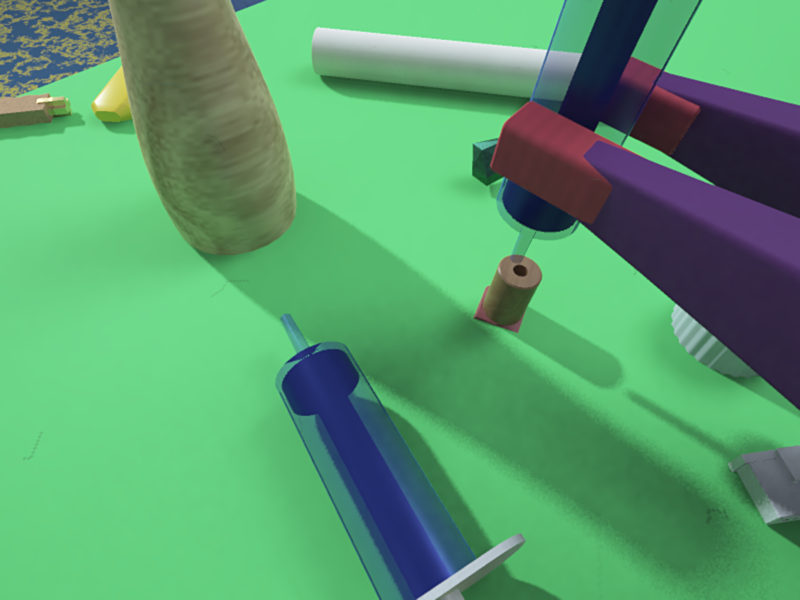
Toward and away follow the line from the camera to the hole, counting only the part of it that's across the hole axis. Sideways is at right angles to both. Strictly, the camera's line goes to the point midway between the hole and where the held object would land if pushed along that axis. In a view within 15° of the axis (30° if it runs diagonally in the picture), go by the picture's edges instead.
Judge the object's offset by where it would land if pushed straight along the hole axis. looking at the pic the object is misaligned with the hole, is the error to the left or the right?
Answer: to the left

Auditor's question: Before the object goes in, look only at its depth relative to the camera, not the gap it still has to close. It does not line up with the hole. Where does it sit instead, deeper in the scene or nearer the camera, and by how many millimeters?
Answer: Nearer the camera, 2.0 mm
